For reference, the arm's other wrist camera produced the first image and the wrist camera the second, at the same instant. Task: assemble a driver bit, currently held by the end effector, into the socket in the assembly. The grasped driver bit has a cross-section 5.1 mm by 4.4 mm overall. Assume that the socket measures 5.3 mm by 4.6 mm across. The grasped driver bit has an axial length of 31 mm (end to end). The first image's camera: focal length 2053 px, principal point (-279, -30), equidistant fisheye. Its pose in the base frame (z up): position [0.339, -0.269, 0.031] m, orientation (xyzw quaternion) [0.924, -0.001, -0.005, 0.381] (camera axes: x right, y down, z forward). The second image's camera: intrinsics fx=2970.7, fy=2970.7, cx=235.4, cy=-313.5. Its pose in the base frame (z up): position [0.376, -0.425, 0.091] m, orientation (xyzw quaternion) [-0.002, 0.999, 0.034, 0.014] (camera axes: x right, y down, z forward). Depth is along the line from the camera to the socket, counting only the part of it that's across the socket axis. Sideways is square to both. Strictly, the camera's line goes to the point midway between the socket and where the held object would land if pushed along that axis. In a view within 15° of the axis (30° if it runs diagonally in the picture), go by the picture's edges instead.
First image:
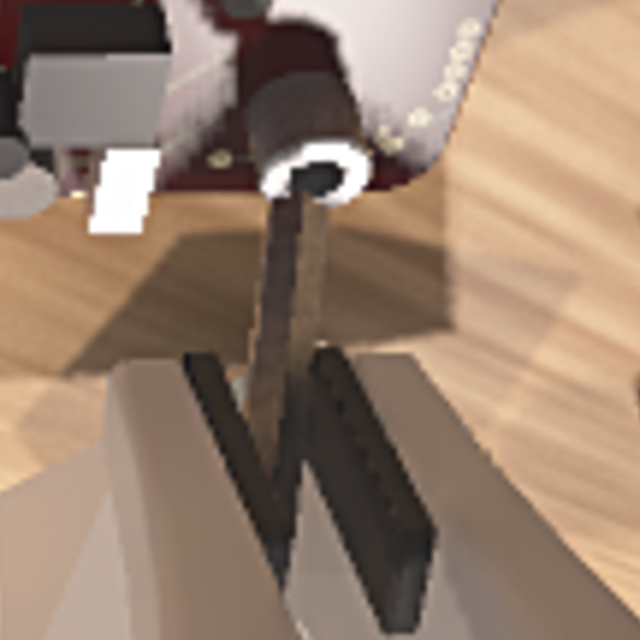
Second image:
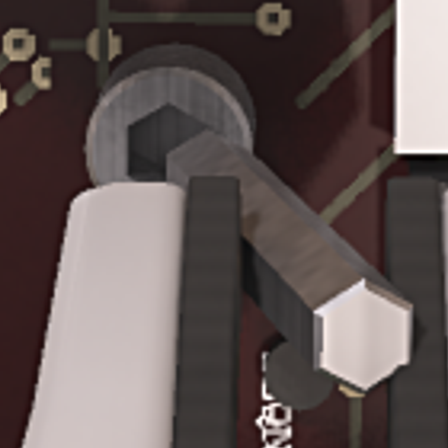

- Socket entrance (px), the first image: (316, 179)
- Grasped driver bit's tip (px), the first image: (298, 209)
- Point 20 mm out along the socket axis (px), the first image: (363, 396)
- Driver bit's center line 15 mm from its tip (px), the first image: (280, 369)
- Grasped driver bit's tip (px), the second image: (206, 174)
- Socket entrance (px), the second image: (168, 151)
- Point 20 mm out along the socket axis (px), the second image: (147, 245)
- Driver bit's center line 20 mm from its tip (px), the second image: (301, 273)
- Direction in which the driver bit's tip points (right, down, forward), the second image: [-0.23, -0.07, 0.97]
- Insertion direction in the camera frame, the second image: [0.03, -0.07, 1.00]
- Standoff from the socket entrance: 0.33 cm
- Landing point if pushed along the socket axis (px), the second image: (208, 160)
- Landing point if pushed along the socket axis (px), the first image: (291, 176)

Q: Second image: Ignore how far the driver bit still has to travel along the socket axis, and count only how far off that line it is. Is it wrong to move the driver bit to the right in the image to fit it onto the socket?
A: Yes

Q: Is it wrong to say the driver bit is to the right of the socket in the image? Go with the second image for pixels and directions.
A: No

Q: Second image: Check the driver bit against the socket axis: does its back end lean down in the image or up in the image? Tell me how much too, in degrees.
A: 0°

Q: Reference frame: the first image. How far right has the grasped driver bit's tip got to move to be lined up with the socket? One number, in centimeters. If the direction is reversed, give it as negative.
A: 0.19

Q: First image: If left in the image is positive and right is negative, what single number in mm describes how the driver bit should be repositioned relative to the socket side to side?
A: -1.9 mm
